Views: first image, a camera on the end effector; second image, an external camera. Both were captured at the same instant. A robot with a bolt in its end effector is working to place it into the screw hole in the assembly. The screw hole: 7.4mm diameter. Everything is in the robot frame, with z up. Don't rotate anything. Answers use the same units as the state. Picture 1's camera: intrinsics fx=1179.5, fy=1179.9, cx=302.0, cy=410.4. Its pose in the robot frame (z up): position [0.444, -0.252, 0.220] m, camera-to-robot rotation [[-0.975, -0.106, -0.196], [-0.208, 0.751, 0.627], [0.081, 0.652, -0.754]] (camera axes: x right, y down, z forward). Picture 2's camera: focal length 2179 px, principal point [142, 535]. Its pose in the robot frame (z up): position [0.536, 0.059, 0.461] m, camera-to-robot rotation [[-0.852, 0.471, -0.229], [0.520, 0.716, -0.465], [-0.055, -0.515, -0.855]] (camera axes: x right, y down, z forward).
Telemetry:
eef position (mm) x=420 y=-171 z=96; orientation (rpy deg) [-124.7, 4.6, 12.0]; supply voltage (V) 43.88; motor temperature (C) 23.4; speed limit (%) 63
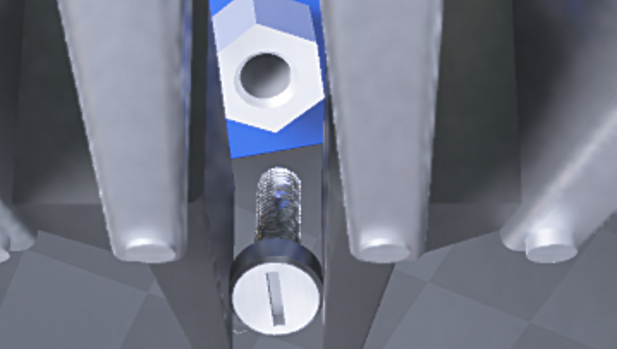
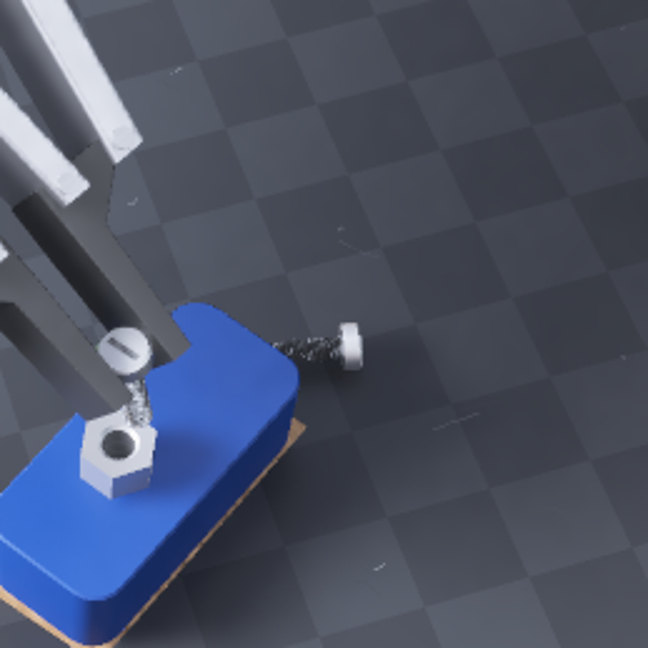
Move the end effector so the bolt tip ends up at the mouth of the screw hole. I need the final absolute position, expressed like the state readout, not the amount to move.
x=422 y=-178 z=79
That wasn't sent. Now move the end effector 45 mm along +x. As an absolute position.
x=465 y=-171 z=96
